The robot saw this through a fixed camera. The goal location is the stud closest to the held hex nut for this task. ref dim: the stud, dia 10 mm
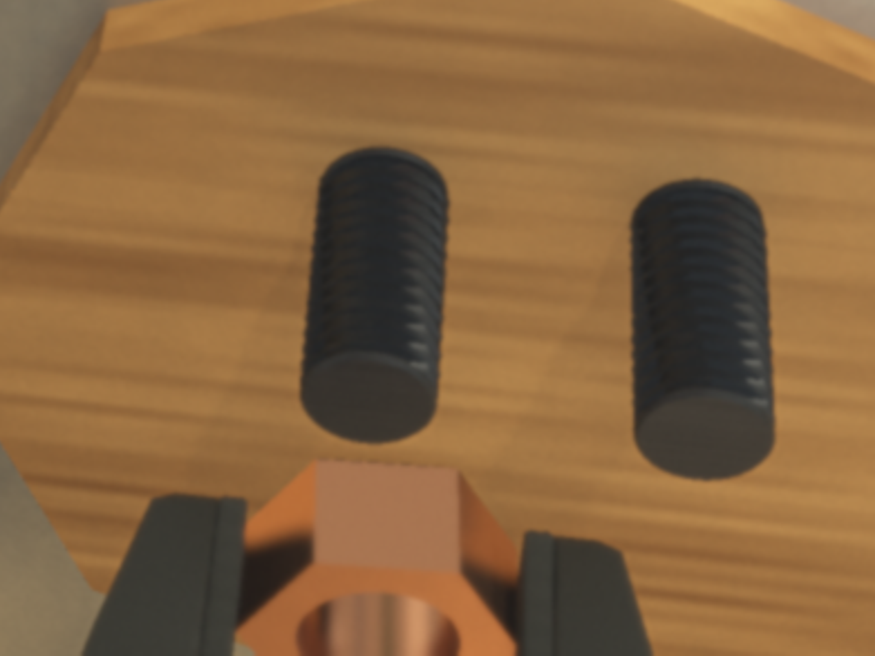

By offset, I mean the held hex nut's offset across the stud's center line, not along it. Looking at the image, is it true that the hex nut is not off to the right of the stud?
No
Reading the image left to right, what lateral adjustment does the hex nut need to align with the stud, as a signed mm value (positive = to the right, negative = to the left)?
-1.3 mm
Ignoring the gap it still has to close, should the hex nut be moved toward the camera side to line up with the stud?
Yes
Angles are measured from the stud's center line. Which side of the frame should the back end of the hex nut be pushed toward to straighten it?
Left
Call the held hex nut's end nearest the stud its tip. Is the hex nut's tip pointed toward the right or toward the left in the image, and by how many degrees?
Toward the left, 3°
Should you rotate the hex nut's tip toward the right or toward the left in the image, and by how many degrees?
Toward the right, 3°
